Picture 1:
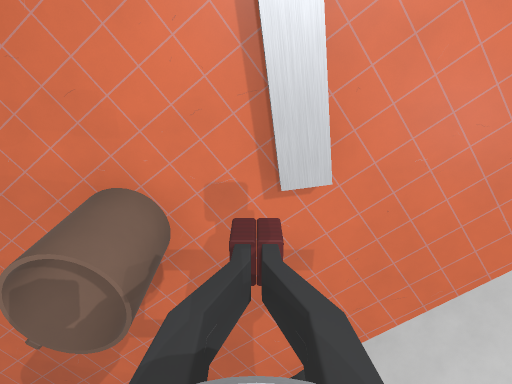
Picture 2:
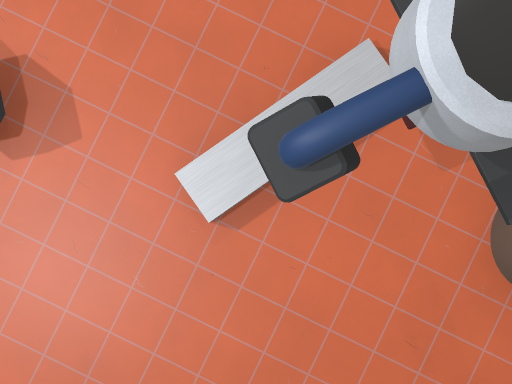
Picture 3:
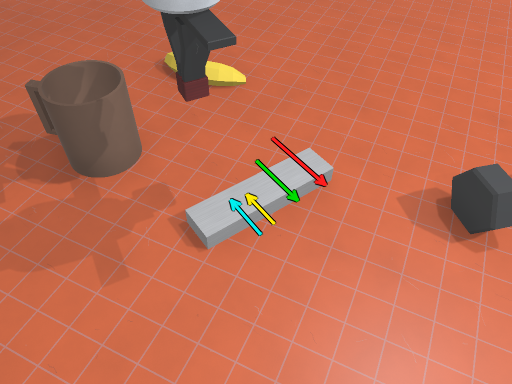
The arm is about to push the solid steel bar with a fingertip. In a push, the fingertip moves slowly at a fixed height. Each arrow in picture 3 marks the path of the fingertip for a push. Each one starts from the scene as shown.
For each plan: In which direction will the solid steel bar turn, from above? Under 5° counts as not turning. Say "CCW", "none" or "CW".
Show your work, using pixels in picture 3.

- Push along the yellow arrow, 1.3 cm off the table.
Center of mass: [263, 194]
Path: [273, 223] to [247, 195]
Looking along the push, its line passes 1.7 cm left of the center of mass.
Pushing on the left turns it clockwise.
Answer: CW

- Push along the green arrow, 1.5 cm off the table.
Center of mass: [263, 194]
Path: [257, 161] to [297, 199]
Looking along the push, its line passes 2.2 cm left of the center of mass.
Pushing on the left turns it clockwise.
Answer: CW
